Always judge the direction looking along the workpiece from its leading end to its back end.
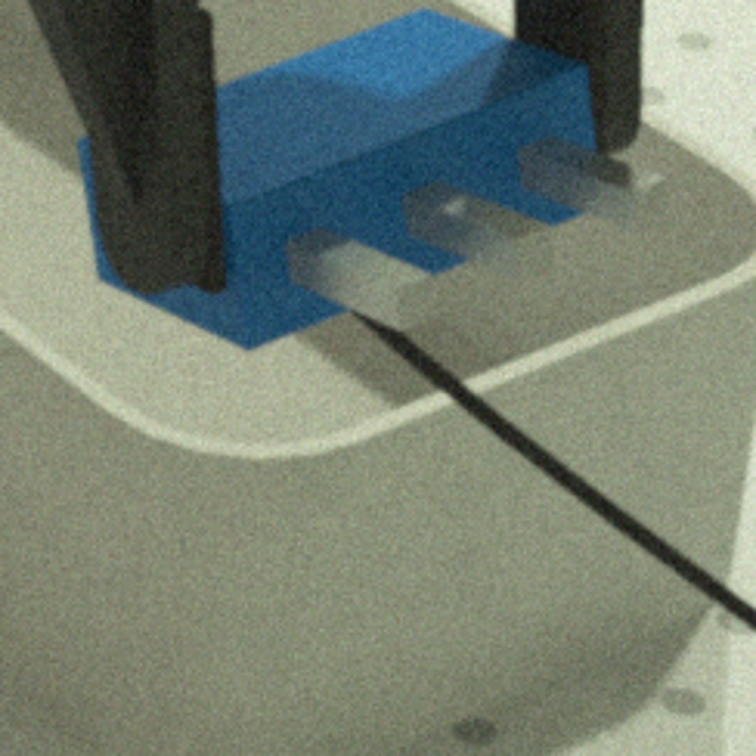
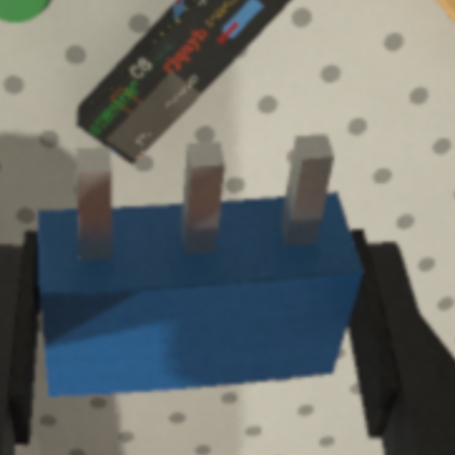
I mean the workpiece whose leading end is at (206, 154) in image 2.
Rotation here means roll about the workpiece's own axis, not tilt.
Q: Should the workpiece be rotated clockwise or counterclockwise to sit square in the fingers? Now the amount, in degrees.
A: Clockwise, 4.7 degrees
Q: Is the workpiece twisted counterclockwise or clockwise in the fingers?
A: Counterclockwise
